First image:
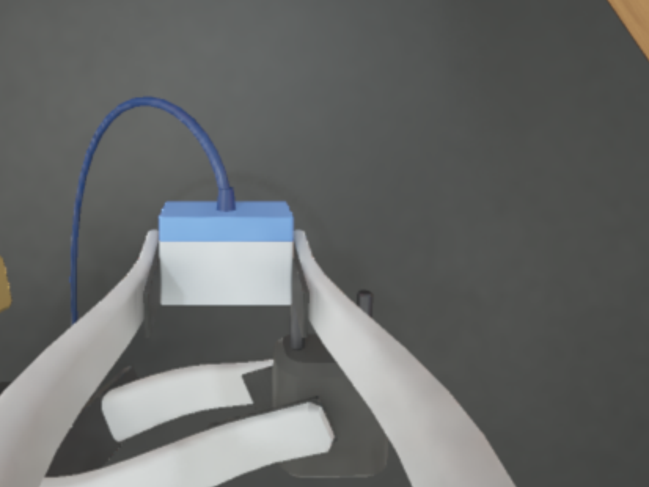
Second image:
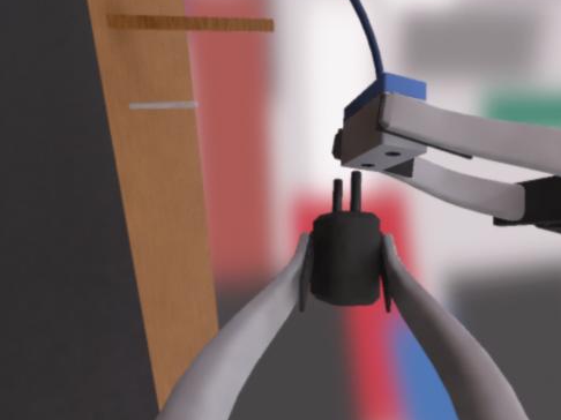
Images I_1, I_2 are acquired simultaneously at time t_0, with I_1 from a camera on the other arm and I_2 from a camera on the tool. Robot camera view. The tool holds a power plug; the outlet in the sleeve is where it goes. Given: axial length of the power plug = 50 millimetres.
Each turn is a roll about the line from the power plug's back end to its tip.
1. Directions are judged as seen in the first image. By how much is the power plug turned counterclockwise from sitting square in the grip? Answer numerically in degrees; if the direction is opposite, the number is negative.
23.6
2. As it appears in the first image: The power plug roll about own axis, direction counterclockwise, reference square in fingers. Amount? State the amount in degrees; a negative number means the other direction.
23.6
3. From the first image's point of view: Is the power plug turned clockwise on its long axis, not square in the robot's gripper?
No
